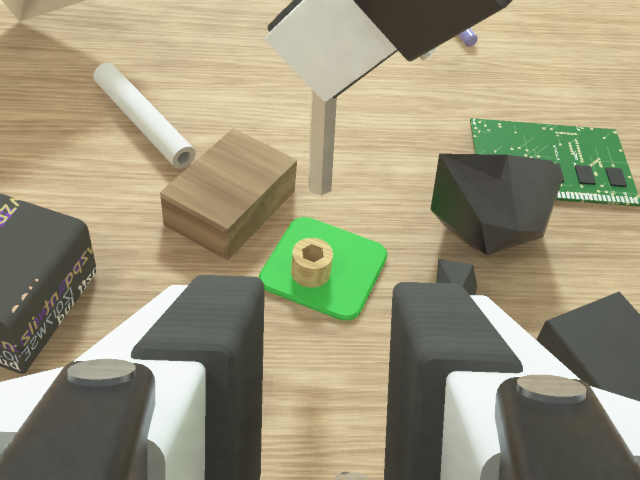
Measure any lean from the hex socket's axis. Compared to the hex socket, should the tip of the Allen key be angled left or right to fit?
Left.

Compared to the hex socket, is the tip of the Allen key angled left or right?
Right.

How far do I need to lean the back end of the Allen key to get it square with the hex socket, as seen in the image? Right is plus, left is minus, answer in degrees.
3°
